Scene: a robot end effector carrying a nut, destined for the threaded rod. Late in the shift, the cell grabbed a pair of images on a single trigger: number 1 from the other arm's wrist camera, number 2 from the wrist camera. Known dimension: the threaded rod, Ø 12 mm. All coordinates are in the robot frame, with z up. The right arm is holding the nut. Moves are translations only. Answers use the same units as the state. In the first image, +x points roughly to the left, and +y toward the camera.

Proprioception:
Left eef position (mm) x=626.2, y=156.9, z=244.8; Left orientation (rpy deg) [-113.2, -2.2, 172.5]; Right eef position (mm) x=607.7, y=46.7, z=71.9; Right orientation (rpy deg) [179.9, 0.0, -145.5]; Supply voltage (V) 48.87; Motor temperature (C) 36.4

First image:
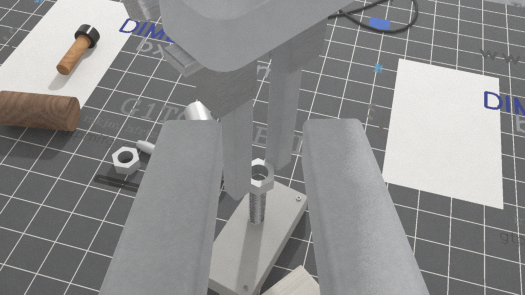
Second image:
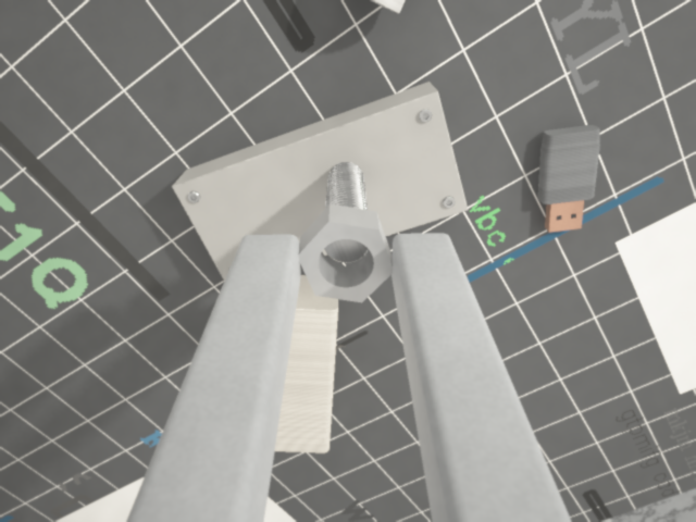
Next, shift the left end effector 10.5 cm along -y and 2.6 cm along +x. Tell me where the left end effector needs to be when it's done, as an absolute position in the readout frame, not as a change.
x=652.2, y=51.9, z=244.8
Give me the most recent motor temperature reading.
36.4 C
